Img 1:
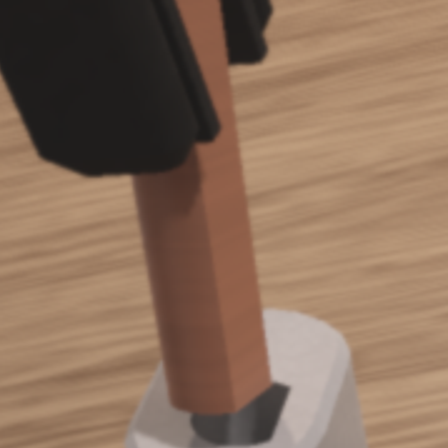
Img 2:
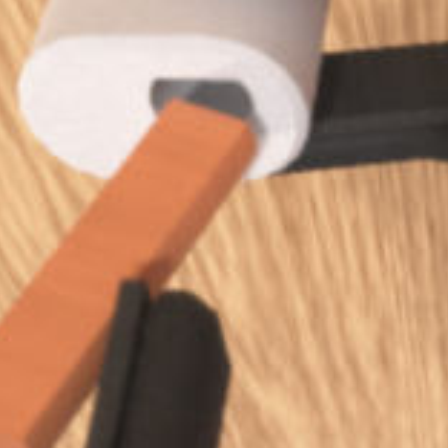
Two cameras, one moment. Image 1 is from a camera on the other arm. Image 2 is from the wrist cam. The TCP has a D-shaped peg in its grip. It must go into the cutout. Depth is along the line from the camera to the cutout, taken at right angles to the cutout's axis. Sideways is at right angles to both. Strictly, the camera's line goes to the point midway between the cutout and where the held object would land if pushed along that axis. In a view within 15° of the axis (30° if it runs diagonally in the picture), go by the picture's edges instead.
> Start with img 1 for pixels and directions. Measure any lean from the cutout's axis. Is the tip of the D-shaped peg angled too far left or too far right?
Too far left
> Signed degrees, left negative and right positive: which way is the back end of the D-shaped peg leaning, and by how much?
+5.6°
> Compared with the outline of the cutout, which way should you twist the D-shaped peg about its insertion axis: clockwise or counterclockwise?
Twist it counterclockwise.
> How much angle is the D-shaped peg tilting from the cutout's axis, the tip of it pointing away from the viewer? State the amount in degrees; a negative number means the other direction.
-17.2
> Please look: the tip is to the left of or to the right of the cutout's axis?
left
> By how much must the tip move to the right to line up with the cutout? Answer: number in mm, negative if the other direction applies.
1.3
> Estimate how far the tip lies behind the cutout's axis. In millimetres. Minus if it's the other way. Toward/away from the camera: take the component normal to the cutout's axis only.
-0.5
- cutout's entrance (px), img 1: (248, 412)
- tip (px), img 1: (225, 396)
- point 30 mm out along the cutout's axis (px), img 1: (153, 46)
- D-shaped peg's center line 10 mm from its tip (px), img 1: (206, 269)
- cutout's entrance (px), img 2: (202, 103)
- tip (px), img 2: (211, 131)
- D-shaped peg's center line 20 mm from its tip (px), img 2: (91, 296)
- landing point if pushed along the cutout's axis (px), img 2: (215, 113)
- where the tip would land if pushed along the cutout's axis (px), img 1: (231, 420)
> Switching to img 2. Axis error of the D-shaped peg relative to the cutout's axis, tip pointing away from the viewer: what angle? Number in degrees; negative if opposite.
-7.4
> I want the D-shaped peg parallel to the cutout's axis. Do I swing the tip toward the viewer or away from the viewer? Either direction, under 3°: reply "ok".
away
